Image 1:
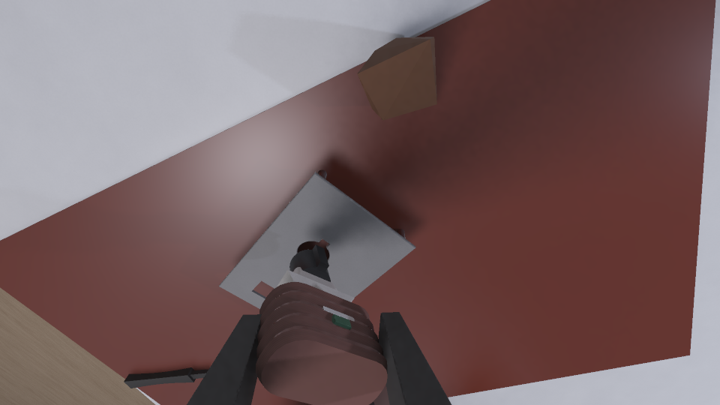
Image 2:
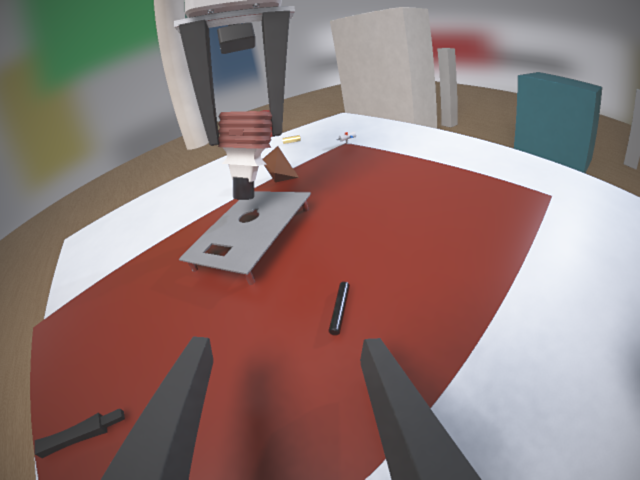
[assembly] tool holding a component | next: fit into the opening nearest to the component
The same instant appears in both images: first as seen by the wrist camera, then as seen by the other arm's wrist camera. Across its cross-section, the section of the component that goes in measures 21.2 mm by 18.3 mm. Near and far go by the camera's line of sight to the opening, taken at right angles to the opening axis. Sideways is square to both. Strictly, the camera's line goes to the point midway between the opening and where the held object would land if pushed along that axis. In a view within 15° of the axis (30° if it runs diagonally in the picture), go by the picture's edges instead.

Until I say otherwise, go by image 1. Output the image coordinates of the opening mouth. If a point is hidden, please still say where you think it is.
(313, 254)
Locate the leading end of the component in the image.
(307, 264)
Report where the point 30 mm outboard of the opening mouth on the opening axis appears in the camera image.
(301, 294)
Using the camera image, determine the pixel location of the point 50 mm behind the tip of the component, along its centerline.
(320, 333)
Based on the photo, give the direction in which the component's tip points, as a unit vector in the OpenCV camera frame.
[-0.24, -0.34, 0.91]
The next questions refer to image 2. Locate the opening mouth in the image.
(248, 216)
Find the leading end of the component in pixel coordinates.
(243, 197)
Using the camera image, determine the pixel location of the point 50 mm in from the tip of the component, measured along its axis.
(244, 137)
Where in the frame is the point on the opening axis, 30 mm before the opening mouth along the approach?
(238, 184)
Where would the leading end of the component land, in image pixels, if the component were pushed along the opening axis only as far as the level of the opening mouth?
(248, 212)
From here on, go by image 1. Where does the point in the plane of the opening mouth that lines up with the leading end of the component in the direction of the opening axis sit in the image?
(313, 246)
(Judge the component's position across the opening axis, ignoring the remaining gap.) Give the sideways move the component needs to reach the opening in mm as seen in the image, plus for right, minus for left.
+1.3 mm
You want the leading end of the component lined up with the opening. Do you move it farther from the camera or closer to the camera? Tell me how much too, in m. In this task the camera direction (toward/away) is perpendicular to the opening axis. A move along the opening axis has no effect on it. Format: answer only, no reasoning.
Farther, 0.0059 m
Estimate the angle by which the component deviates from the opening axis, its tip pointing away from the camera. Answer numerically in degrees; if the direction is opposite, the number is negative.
+15
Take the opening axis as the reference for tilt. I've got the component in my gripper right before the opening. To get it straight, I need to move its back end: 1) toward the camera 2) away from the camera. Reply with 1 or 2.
2
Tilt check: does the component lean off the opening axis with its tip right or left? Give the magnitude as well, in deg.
Left, 14 degrees
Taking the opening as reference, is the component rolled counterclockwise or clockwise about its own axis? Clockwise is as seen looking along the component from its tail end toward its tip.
Counterclockwise
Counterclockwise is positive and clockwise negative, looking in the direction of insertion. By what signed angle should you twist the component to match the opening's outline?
-5°
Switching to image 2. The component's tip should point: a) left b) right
b
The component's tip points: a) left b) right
a
